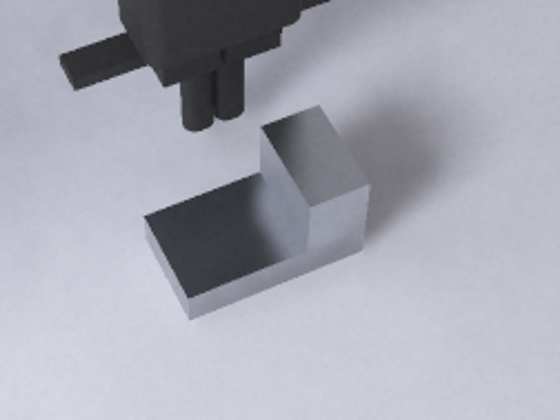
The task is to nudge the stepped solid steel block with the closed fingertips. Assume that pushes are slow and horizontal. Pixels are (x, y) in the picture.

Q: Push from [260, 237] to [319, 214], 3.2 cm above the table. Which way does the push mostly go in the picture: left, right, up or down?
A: right

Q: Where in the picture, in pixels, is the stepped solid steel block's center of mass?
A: [276, 212]

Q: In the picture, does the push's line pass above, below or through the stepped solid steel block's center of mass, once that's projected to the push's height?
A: Below it

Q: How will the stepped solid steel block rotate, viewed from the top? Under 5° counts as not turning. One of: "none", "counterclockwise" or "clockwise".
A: counterclockwise
